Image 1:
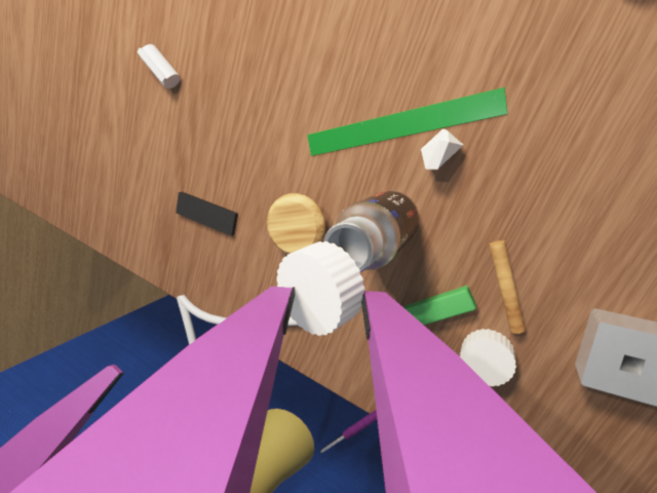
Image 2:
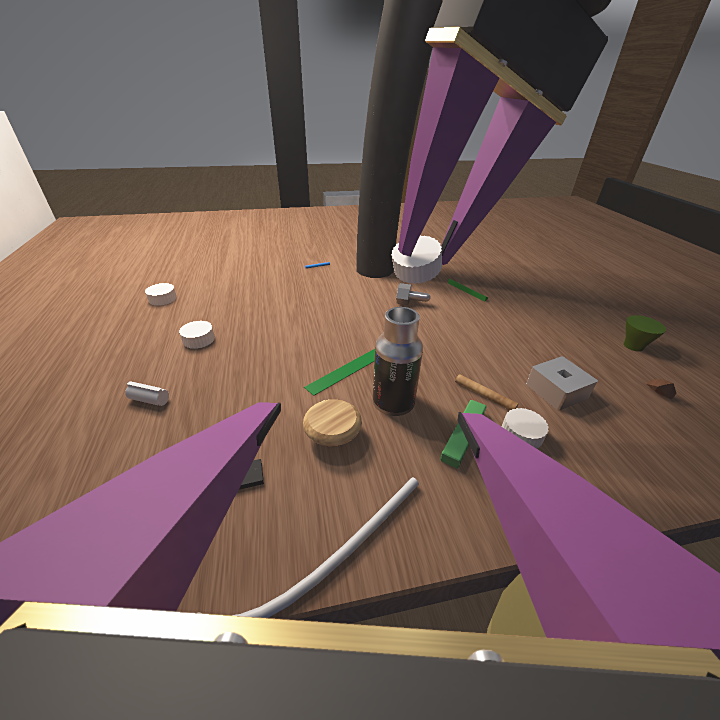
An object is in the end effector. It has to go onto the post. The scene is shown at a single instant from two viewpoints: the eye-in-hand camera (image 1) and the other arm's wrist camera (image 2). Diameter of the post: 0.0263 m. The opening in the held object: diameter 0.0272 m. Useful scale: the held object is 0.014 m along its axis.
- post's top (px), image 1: x=347, y=249
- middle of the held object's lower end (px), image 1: x=331, y=281
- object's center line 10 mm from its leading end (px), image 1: x=314, y=290
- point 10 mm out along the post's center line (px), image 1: x=339, y=254
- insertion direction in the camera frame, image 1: [0.40, -0.21, 0.89]
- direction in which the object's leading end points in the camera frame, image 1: [0.67, -0.27, 0.70]
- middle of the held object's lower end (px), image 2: x=417, y=267
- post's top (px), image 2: x=402, y=315
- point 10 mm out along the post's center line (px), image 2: x=403, y=303
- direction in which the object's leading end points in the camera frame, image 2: [0.20, 0.60, 0.78]
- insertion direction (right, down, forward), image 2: [-0.02, 0.79, 0.62]
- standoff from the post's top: 38.1 mm
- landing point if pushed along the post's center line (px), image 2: x=412, y=314
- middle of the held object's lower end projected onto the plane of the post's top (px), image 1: x=360, y=257
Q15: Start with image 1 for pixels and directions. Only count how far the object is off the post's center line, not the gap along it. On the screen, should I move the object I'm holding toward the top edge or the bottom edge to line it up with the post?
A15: top
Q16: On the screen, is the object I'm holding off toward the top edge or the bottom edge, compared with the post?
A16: bottom
